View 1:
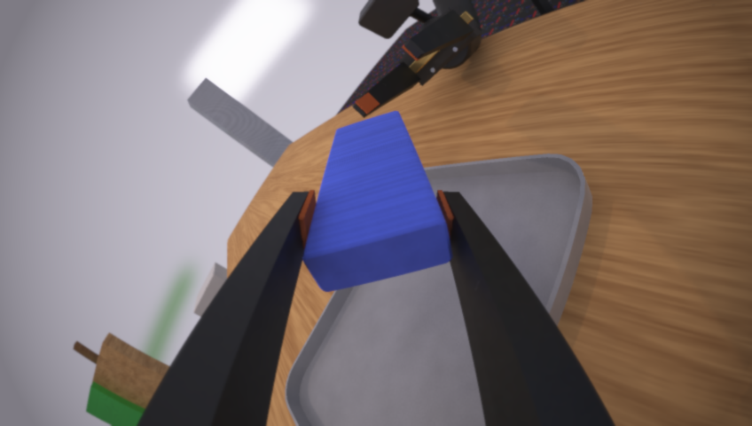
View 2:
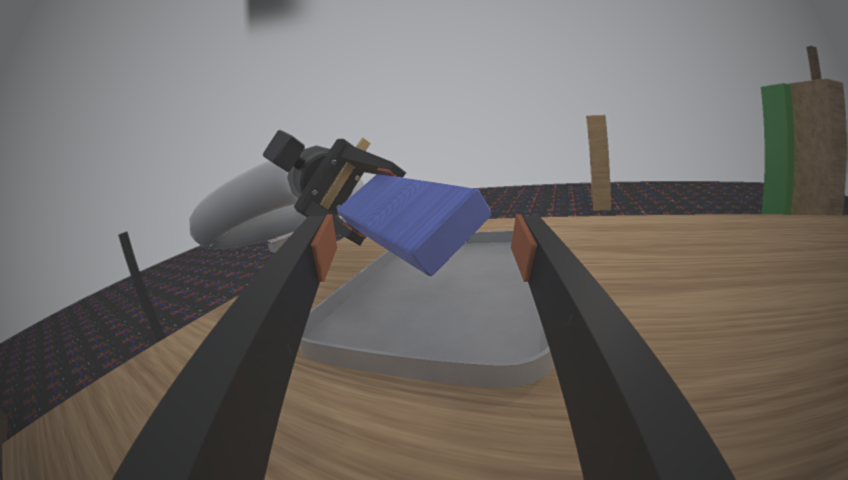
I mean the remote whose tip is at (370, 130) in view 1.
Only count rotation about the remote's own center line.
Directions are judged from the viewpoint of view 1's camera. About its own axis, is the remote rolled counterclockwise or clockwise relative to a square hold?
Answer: counterclockwise
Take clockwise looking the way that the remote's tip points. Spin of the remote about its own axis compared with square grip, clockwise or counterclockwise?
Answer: counterclockwise
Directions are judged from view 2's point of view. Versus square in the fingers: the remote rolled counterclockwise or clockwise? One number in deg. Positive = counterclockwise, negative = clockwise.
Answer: -17
